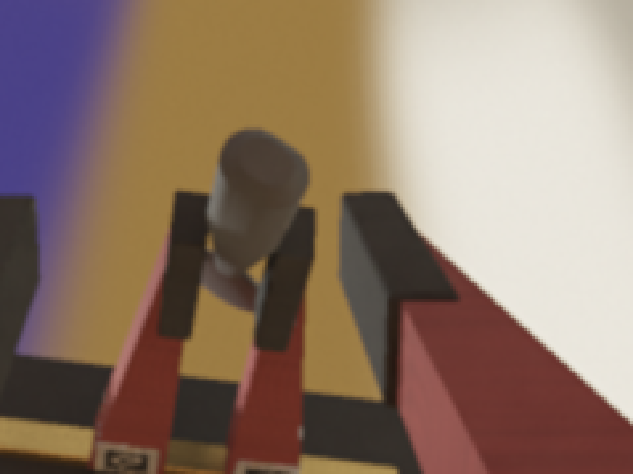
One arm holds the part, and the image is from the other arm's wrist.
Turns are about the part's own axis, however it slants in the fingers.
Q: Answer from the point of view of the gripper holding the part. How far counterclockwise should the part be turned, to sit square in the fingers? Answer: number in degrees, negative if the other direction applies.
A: -27

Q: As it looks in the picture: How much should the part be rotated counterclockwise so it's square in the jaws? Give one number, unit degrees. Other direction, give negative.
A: +27

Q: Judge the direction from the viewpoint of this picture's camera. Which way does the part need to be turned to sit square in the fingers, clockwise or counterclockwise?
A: counterclockwise

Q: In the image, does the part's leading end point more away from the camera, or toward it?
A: toward
